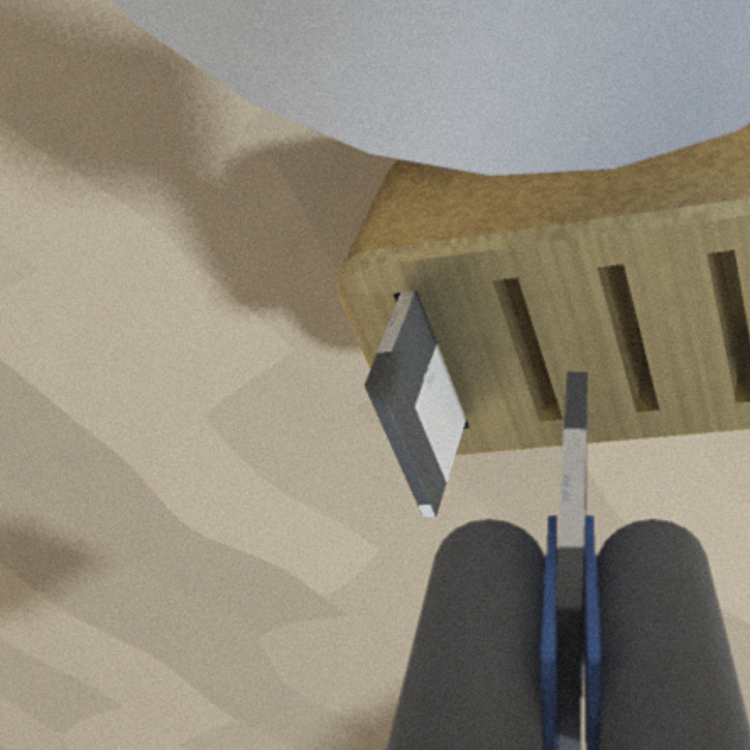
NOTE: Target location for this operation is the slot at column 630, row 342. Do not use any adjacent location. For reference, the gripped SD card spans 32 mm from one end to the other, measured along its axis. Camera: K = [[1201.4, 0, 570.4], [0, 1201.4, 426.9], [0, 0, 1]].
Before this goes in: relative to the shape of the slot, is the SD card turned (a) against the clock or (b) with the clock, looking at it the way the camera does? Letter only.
b
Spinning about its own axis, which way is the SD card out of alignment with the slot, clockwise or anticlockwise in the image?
It's out clockwise.
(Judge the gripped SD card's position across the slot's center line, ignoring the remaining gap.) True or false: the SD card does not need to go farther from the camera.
False
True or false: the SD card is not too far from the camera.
True
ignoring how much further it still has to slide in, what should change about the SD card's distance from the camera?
make it farther
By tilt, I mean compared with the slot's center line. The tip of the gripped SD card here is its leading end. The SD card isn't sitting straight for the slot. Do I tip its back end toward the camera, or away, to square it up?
Away
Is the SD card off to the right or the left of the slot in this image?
The left
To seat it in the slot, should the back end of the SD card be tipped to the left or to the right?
left
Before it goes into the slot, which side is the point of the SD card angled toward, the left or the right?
It's angled toward the left.
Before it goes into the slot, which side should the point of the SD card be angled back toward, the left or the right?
It should be angled back toward the right.
